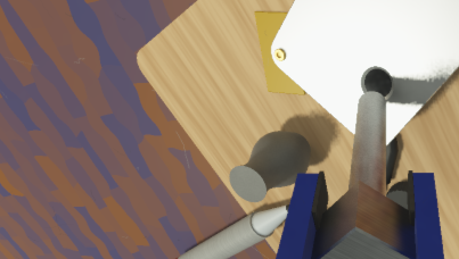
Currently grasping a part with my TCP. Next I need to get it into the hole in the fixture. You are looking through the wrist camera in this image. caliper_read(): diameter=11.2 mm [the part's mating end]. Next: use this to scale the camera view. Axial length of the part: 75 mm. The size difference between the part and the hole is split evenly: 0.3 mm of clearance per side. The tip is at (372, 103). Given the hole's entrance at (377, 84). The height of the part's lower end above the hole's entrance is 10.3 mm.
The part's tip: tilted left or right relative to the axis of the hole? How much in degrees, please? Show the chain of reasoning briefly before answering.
Tip at (372, 103)
50 mm back along its center line: (367, 193)
If it were straight, that would be at (315, 152)
The difference has a component of 43.6 px right
At about 3.29 px/mm, that's 43.6 / 3.29 = 13.3 mm
Its rear end leans asin(13.3 / 50) = 15° that way, so its tip points left
Answer: Left, 15°

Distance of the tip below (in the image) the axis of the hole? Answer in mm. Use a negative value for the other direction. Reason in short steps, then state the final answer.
Tip at (372, 103), hole at (377, 84)
Gap along the axis ≈ 10.3 mm
Pushed straight in, it lands at (380, 96)
Its miss has a component of 11.8 px down in the image
Scale that way ≈ 2.5 px/mm
Offset = 11.8 / 2.5 = 4.7 mm
Answer: 4.7

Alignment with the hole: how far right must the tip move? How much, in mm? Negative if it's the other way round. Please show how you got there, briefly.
Tip at (372, 103), hole at (377, 84)
Gap along the axis ≈ 10.3 mm
Pushed straight in, it lands at (380, 96)
Its miss has a component of 3.0 px right
Scale that way ≈ 2.35 px/mm
Offset = 3.0 / 2.35 = 1.3 mm
Answer: -1.3

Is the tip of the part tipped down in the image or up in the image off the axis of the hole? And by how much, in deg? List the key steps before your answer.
Tip at (372, 103)
50 mm back along its center line: (367, 193)
If it were straight, that would be at (315, 152)
The difference has a component of 40.7 px down in the image
At about 3.16 px/mm, that's 40.7 / 3.16 = 12.9 mm
Its rear end leans asin(12.9 / 50) = 15° that way, so its tip points up in the image
Answer: Up, 15°

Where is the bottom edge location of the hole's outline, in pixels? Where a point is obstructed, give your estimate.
(377, 98)

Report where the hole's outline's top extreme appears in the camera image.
(376, 69)

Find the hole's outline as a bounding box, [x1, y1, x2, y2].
[363, 69, 390, 98]

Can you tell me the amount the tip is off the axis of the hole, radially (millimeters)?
4.9 mm
